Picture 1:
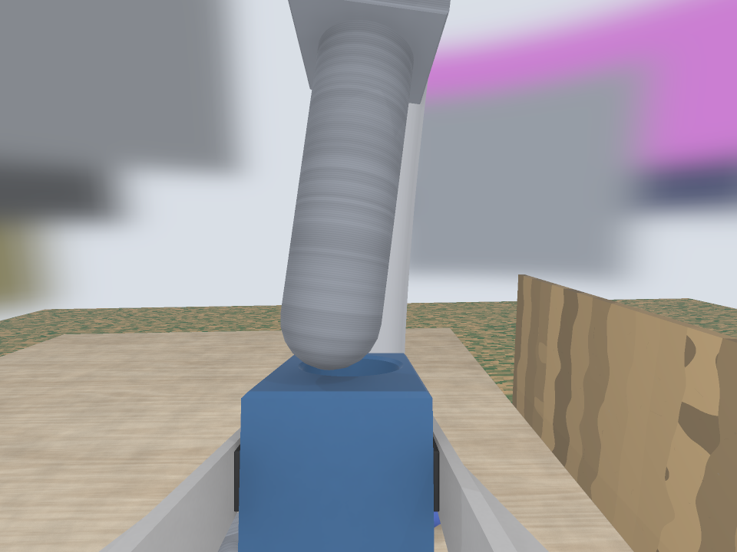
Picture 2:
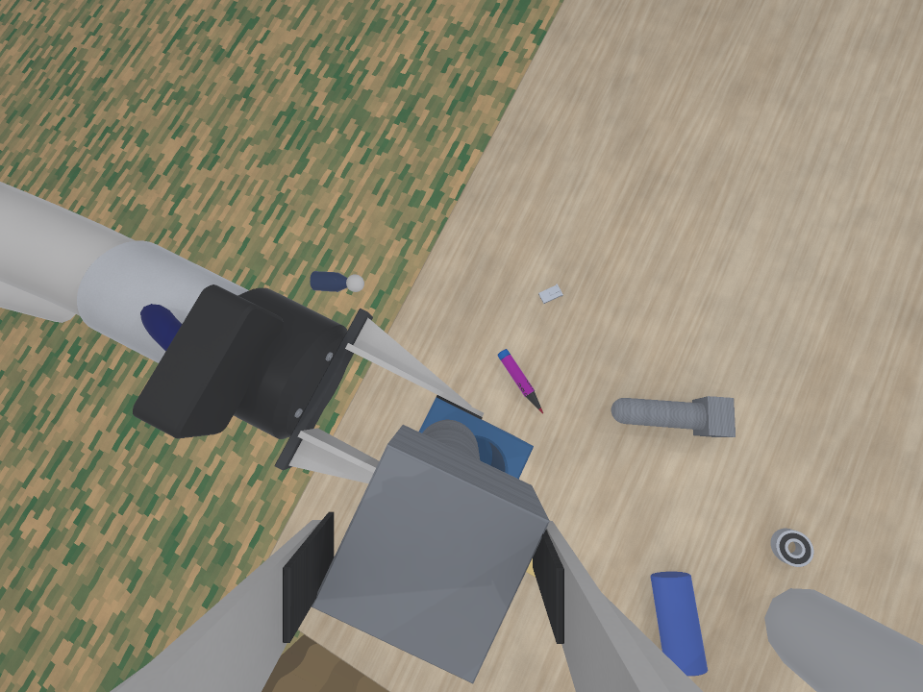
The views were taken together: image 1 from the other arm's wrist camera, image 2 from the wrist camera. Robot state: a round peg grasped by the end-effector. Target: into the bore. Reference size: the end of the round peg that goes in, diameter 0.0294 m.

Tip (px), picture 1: (325, 367)
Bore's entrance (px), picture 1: (351, 363)
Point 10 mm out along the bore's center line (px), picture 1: (351, 334)
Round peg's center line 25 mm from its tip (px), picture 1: (336, 282)
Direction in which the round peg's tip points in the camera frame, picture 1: [-0.13, 0.99, -0.06]
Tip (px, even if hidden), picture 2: (448, 443)
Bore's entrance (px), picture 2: (473, 470)
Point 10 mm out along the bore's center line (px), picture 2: (475, 474)
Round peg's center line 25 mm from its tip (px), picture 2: (446, 456)
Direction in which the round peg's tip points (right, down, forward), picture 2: [0.00, 0.00, 1.00]
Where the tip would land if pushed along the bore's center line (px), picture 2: (448, 443)
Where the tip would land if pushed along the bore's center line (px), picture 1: (325, 376)
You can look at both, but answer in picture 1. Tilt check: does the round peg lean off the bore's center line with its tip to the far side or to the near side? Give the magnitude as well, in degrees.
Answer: 1 deg to the far side
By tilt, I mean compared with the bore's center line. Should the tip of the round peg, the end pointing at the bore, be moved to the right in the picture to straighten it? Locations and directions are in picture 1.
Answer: Yes
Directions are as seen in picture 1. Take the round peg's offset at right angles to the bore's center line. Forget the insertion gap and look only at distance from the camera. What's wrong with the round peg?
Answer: Too close to the camera.
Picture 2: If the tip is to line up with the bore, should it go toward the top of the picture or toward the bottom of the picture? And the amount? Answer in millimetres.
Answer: 13.9 mm down
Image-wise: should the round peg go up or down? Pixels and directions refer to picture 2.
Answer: Down
